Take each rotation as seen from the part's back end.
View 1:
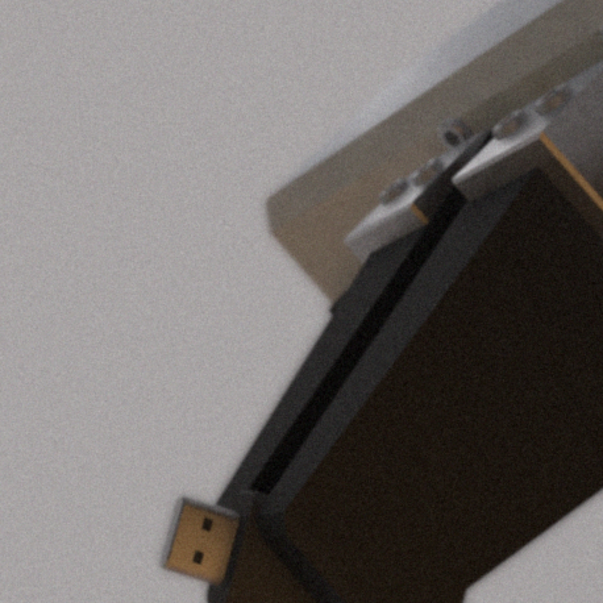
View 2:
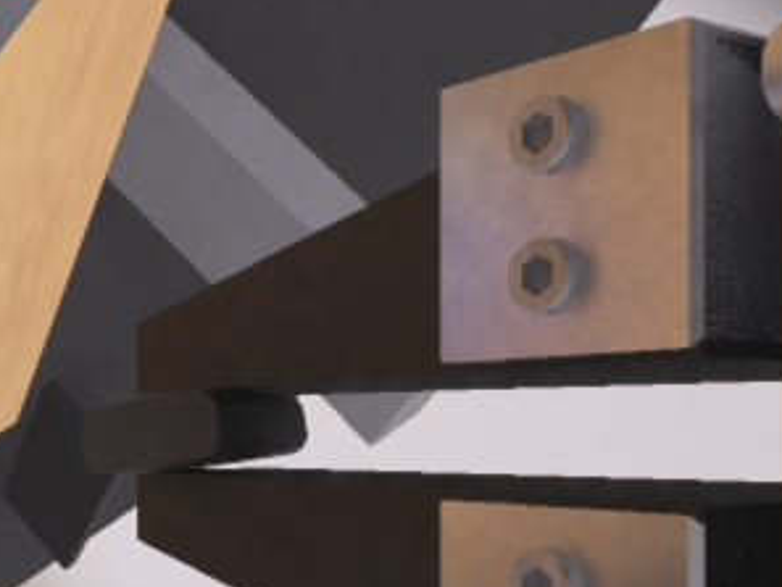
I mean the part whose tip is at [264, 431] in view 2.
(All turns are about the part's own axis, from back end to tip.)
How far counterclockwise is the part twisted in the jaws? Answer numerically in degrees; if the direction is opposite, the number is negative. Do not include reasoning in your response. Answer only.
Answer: 9.2

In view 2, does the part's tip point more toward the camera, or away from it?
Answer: Away
